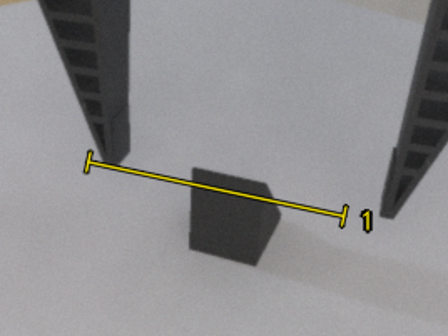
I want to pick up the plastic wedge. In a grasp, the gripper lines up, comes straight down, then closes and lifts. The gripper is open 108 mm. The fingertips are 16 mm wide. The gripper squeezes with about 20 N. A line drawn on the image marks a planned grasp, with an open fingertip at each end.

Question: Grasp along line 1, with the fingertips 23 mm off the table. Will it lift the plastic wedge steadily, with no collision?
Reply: Yes
